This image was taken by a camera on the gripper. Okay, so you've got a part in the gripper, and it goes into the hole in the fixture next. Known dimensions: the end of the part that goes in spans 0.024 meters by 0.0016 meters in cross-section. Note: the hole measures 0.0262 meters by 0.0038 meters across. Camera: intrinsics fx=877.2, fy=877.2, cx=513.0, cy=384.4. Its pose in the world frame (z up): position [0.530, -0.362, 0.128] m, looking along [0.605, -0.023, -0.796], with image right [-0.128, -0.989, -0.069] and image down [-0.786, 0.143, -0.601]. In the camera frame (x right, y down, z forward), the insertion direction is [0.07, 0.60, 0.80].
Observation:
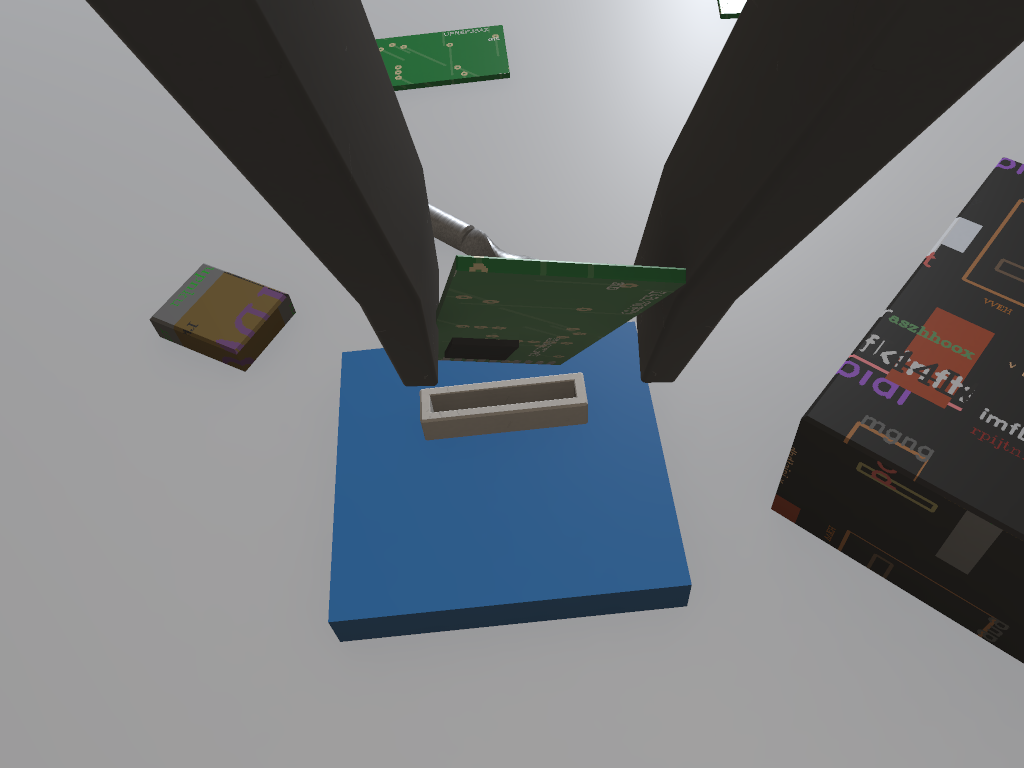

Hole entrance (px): (502, 396)
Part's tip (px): (491, 357)
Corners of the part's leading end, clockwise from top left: (422, 350), (560, 356), (559, 365), (421, 359)
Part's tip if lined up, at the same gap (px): (498, 364)
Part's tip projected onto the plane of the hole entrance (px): (496, 389)

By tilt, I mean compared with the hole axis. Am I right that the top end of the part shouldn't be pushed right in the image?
Yes

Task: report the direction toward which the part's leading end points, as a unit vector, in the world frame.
[0.53, 0.15, -0.84]

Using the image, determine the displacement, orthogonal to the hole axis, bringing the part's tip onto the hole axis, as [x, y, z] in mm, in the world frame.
[-1.6, -0.9, 0.0]

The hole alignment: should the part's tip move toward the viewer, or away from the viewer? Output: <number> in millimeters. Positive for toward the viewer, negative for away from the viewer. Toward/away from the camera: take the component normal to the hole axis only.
2

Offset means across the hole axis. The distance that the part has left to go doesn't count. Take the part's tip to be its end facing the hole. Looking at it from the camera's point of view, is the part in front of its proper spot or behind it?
behind

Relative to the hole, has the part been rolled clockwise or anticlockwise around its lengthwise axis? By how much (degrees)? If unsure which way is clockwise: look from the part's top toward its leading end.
4° clockwise

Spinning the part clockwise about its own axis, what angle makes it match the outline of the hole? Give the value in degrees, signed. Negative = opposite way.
-4

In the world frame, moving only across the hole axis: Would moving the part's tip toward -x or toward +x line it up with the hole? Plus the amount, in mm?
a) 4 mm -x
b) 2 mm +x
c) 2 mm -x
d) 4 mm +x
c

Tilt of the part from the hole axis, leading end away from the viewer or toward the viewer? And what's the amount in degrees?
32° away
